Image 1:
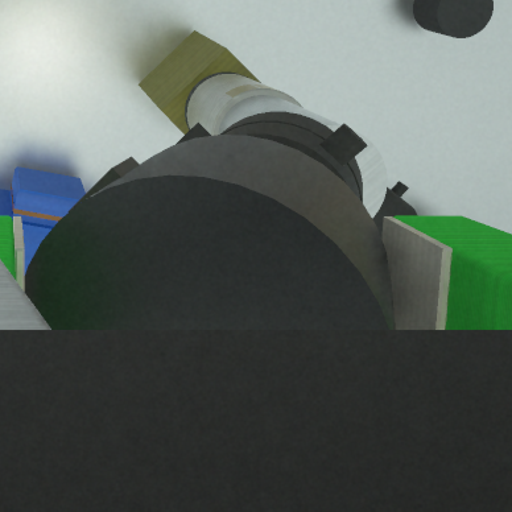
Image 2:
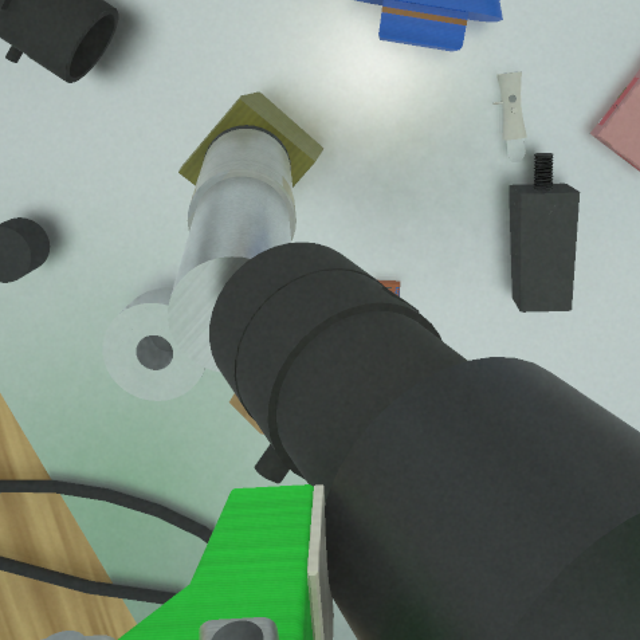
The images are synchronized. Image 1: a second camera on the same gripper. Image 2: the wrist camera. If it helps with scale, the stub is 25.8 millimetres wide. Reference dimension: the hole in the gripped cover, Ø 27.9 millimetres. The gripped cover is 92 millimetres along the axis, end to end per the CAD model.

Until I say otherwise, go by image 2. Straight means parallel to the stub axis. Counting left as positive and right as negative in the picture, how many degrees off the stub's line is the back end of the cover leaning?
-19°
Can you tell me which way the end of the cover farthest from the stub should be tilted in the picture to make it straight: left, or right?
Left
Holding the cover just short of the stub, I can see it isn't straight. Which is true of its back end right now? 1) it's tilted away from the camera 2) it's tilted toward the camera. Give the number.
2
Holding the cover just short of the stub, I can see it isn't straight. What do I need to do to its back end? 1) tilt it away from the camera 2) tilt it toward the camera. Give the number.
1
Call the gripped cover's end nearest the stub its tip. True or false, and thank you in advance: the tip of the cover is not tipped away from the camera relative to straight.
False
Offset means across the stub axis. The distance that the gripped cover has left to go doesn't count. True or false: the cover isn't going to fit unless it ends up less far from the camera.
False
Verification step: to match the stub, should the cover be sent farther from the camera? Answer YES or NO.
YES
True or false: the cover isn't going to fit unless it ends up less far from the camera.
False
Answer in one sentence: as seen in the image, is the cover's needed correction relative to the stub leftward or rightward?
Its needed correction is leftward.
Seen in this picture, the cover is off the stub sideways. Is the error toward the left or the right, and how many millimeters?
Toward the right, 11.5 mm
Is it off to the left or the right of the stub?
right
